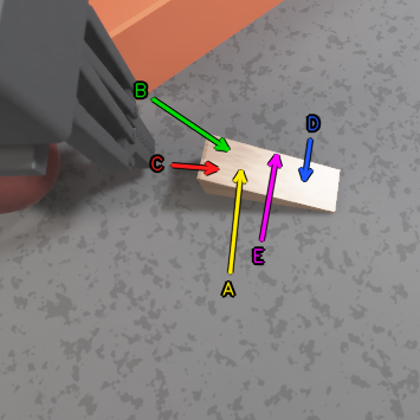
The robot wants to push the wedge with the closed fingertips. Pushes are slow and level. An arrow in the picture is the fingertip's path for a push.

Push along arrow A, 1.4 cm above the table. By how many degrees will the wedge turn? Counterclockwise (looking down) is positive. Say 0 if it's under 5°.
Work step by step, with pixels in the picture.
The push goes from (230, 272) to (240, 171).
In the picture, it goes mostly up.
The center of mass is at (255, 174).
The push's line passes left of the center of mass.
Pushing up, left of the center of mass, turns it clockwise.
Answer: -24
